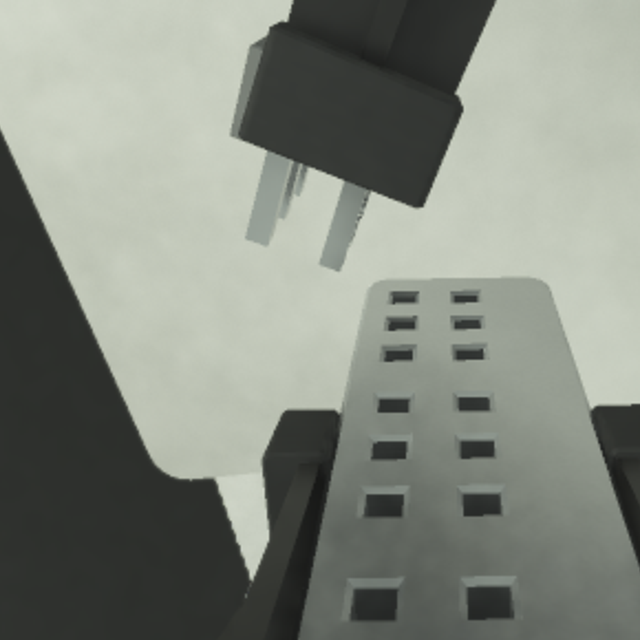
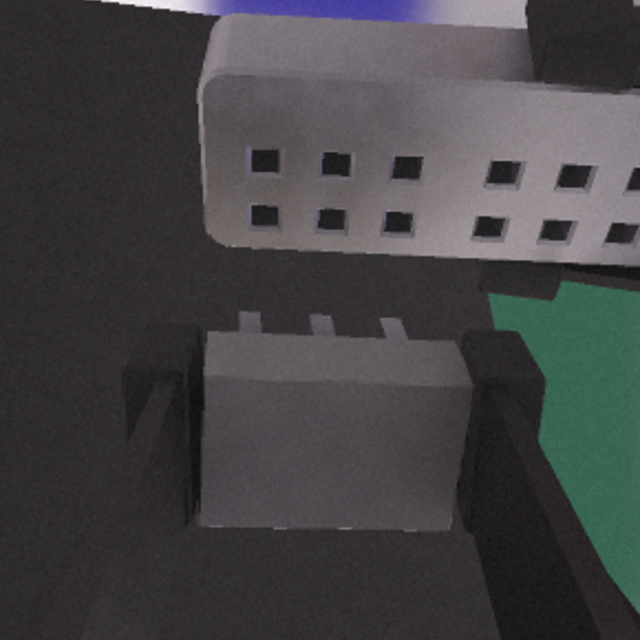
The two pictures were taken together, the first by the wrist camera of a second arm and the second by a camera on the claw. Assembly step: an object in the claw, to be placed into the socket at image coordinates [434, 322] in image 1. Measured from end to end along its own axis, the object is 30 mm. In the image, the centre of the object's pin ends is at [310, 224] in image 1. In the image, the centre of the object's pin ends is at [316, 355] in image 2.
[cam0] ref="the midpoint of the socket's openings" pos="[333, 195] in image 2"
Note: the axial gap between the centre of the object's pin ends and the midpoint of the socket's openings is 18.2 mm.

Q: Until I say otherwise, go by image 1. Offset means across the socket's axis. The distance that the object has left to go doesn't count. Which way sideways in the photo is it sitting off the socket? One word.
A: left
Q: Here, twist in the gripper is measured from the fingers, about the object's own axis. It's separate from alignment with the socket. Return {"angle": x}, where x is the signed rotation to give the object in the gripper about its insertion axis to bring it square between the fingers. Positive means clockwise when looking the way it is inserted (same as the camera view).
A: {"angle": -4}
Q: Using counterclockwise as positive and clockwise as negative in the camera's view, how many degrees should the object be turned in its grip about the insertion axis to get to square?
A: +4°
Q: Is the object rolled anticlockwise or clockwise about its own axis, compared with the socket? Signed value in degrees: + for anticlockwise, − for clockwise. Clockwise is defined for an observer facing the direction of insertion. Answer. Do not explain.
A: -3
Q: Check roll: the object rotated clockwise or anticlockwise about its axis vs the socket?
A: Clockwise
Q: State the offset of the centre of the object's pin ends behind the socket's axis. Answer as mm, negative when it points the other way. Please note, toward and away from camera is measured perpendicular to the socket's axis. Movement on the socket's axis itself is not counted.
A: 3.6
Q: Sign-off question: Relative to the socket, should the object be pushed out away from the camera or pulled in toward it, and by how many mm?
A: In toward the camera, 3.6 mm
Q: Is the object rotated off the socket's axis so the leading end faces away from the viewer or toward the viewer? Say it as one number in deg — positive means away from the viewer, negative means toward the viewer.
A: 7
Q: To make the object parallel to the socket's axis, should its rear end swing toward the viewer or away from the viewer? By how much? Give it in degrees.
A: Away, 7°
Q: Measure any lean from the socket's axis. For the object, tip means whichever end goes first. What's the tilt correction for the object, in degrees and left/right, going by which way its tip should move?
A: 20° right
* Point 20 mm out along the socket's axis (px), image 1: [432, 215]
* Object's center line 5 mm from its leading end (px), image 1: [317, 198]
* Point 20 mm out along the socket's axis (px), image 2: [334, 275]
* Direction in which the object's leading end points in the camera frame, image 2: [-0.08, -0.38, 0.92]
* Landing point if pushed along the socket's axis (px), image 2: [317, 282]
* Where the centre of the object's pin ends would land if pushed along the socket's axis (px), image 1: [319, 320]
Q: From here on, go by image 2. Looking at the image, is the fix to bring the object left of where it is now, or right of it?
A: The fix is to bring it right.
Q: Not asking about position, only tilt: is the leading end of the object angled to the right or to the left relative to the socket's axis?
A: Left
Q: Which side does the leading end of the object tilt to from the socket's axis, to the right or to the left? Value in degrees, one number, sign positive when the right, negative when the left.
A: -6
